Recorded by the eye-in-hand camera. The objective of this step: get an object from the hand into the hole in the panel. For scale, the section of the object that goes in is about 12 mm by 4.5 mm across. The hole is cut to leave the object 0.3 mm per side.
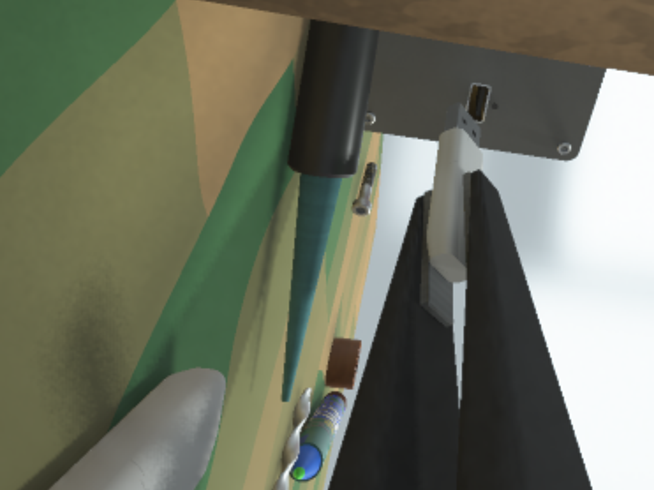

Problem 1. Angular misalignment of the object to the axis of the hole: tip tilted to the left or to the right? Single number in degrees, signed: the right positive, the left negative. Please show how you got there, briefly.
Tip at (463, 117)
50 mm back along its center line: (451, 259)
If it were straight, that would be at (456, 240)
The difference has a component of 3.9 px to the left
At about 4.4 px/mm, that's 3.9 / 4.4 = 0.9 mm
Its back end leans asin(0.9 / 50) = 1° that way, so its tip points to the right
=> 1

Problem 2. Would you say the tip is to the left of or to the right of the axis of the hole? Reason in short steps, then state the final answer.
Tip at (463, 117), hole at (477, 103)
Gap along the axis ≈ 6.5 mm
Pushed straight in, it lands at (464, 106)
Its miss has a component of 12.6 px to the left
Scale that way ≈ 3.29 px/mm
Offset = 12.6 / 3.29 = 3.8 mm
=> left

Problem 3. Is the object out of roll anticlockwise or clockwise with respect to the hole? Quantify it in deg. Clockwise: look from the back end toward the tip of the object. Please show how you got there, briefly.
Across its tip, its midline runs from (457, 120) to (470, 115)
Matched to the hole, that would run from (456, 116) to (471, 118)
So it's rolled about 41° anticlockwise
=> anticlockwise, 41°

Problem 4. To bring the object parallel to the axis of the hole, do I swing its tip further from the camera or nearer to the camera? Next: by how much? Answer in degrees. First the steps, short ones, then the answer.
If it were straight, the object would be seen about 33° from end-on
It's seen about 41° from end-on
Its back end leans 41 - 33 = 8° further from the camera, so its tip points nearer to the camera
=> further, 8°
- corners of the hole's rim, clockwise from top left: (472, 84), (489, 87), (482, 121), (465, 119)
